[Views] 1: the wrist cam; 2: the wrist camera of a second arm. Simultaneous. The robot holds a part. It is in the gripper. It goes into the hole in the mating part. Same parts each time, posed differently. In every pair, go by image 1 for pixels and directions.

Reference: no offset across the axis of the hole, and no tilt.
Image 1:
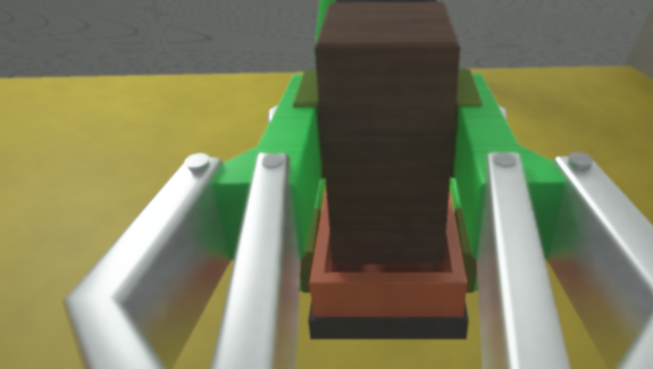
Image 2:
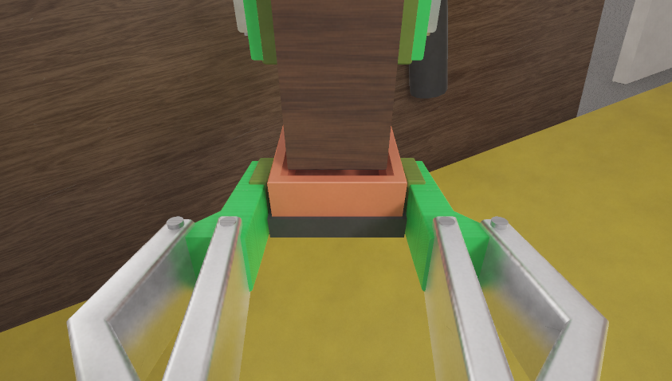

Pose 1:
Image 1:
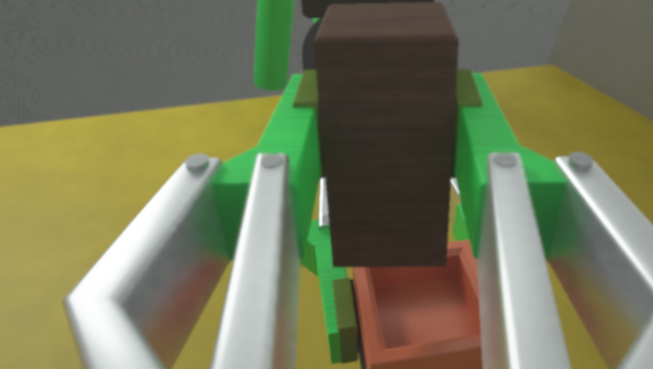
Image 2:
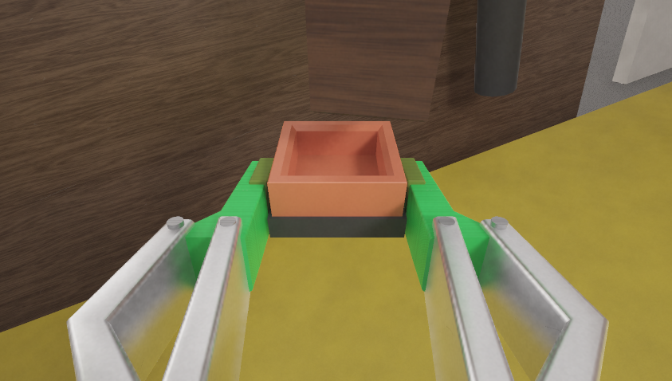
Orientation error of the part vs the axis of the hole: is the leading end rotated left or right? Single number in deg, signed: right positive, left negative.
1
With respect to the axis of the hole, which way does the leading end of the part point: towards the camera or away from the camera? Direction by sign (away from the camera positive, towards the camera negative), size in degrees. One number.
-3
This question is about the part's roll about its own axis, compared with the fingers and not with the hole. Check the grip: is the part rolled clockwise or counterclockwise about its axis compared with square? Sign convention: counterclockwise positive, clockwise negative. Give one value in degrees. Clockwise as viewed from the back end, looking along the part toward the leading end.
0
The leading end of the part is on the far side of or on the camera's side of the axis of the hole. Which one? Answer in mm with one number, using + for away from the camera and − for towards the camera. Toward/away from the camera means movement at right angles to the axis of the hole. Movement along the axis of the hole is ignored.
3.9

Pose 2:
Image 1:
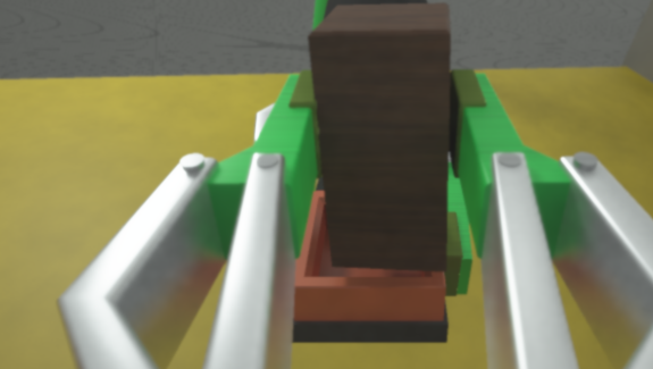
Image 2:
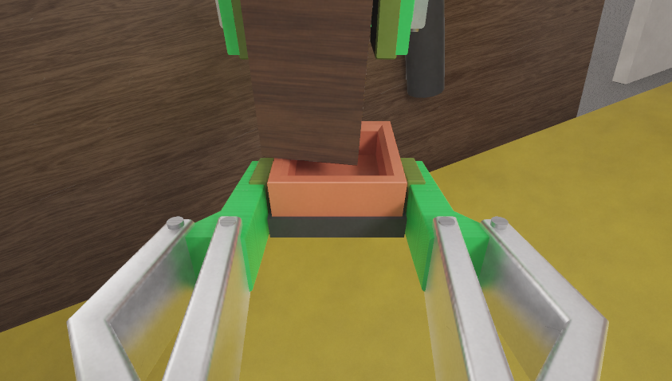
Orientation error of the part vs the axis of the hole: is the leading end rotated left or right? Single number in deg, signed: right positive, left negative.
2
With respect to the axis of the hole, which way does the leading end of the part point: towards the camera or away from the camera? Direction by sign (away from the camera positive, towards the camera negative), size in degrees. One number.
-6
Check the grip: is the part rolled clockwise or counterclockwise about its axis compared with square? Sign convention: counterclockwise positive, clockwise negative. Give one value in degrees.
-6
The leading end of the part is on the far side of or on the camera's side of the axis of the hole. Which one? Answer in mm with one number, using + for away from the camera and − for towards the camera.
-4.5
